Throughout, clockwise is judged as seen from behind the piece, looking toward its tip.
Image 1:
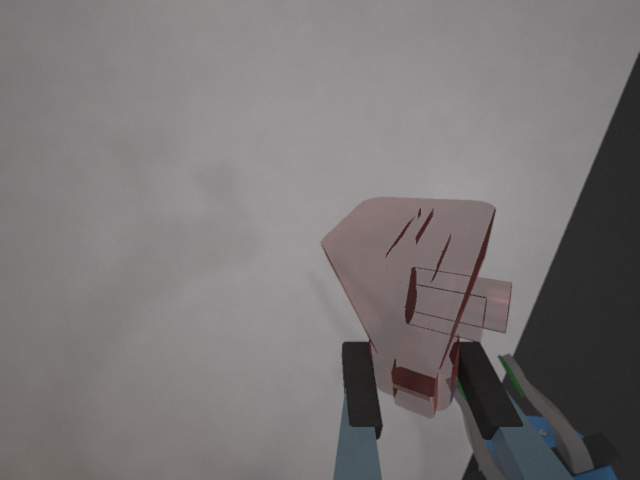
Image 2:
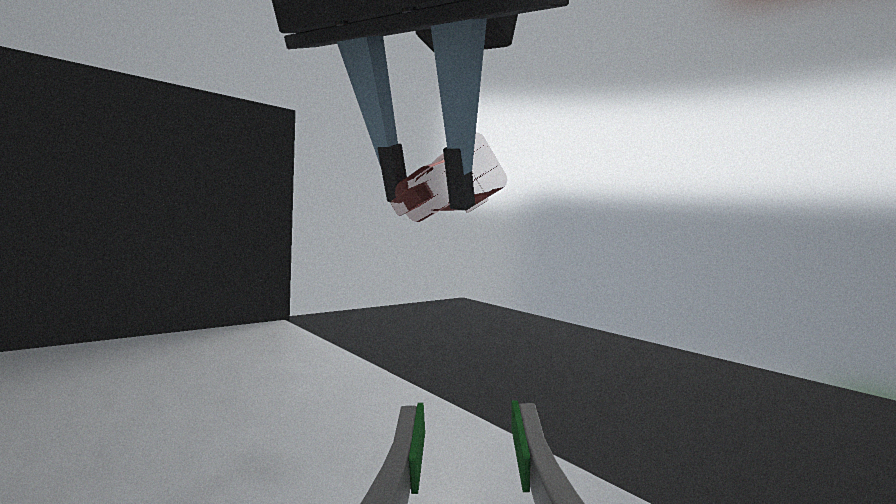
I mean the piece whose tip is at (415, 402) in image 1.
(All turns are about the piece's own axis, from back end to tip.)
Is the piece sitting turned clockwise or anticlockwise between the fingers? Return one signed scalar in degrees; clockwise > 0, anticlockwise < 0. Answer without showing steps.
31

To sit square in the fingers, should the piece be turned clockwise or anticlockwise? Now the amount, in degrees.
Anticlockwise, 31°

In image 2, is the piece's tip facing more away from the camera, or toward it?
Toward
